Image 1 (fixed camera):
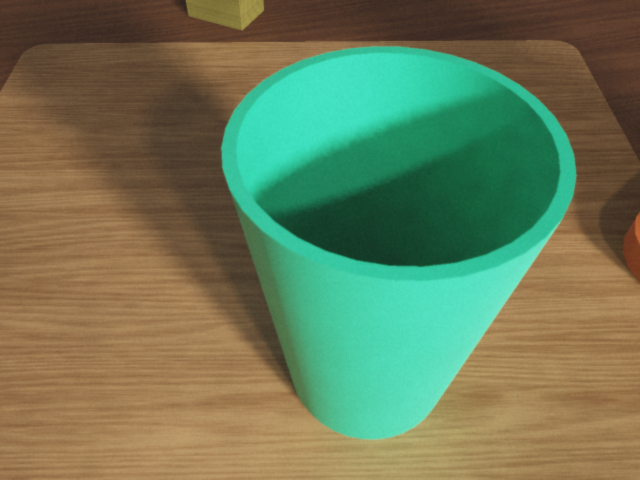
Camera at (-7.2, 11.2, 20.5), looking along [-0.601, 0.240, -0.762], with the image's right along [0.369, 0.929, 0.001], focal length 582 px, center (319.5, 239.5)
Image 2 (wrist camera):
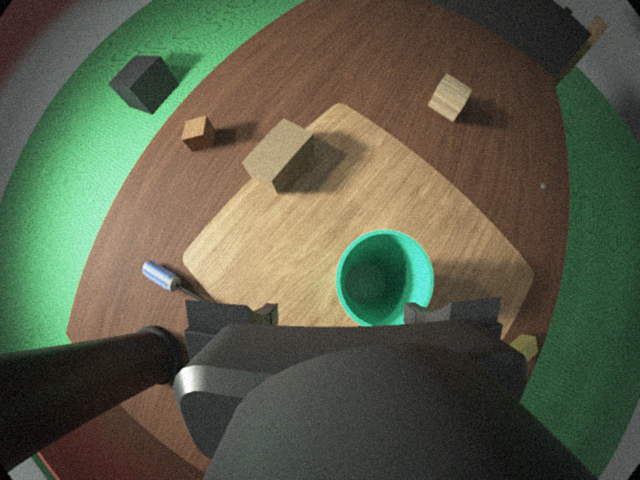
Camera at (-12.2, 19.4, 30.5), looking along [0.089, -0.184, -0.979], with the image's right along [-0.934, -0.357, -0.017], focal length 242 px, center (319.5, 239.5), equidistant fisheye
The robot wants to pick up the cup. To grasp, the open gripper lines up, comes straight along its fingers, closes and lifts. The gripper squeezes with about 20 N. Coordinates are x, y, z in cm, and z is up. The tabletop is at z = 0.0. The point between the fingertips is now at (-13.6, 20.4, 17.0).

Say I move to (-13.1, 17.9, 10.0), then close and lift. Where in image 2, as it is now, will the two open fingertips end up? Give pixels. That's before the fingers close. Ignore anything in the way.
(298, 276) and (381, 276)

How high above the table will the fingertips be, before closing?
10.0 cm

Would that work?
Yes.

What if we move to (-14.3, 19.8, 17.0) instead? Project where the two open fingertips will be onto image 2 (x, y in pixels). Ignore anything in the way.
(292, 309) and (416, 306)

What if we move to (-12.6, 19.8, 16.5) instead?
(268, 297) and (388, 297)
